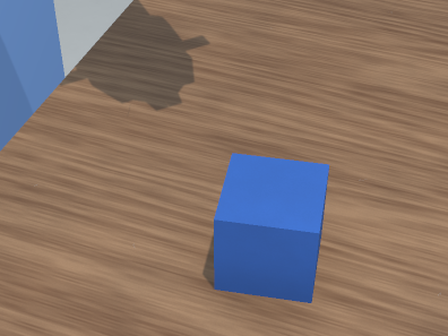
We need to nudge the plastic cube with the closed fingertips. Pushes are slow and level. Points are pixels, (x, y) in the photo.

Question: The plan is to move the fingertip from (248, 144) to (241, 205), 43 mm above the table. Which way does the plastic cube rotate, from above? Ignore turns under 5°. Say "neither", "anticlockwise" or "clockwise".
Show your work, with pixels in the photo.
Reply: In the photo, it goes mostly down.
The center of mass is at (271, 227). Projected to the push's height, it's at (272, 205).
The push's line passes left of the center of mass.
Pushing down, left of the center of mass, turns it counterclockwise.
Answer: anticlockwise
